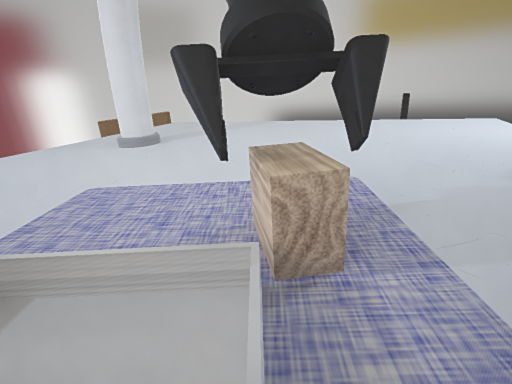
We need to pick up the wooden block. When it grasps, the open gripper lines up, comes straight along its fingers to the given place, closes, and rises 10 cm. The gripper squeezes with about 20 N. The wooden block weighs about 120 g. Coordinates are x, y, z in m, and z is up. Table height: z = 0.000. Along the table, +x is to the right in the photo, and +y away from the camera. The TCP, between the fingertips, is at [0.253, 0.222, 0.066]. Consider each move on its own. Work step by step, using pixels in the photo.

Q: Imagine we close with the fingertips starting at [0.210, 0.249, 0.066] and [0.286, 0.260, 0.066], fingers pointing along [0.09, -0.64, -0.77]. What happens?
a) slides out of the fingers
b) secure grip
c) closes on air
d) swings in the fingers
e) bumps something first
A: Open fingertips: [224, 146] and [332, 137]
Their height above the table: 0.066 m
Way in: clear.
The fingers overlap it by 0.001 m from their tips.
They meet a corner or a slope.
That's too steep for friction to hold.
Answer: a

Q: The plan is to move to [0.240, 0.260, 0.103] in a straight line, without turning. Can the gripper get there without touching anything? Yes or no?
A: Path of the gripper's tip: [292, 150] to [265, 85]
Height above the table: 0.066 m to 0.103 m
Nothing is in the way.
Answer: Yes

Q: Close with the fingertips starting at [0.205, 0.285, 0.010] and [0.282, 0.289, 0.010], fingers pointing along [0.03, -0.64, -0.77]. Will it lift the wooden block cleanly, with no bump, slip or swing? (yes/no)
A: Open fingertips: [230, 202] and [317, 195]
Their height above the table: 0.010 m
Way in: clear.
Between the pads: nothing. They close 0.015 m to the side of it.
Answer: no
